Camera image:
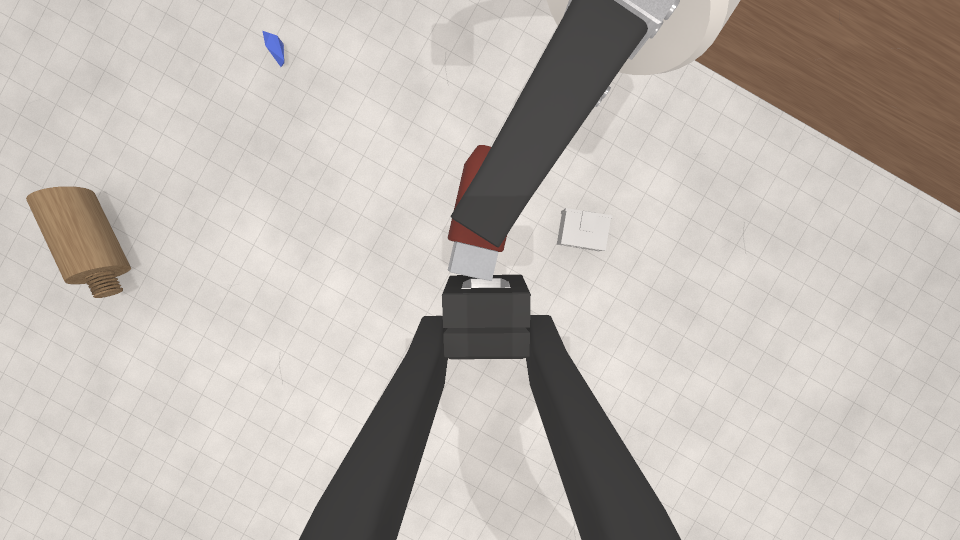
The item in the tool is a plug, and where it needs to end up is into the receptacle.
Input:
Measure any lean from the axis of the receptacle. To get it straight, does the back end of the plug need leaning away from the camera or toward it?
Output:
Toward the camera
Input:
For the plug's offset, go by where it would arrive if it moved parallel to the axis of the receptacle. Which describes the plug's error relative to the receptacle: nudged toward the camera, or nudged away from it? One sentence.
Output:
It's nudged away from the camera.
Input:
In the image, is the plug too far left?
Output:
Yes
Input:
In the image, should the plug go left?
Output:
No
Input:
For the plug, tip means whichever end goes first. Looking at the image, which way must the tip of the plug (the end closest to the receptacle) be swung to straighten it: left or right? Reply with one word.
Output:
right
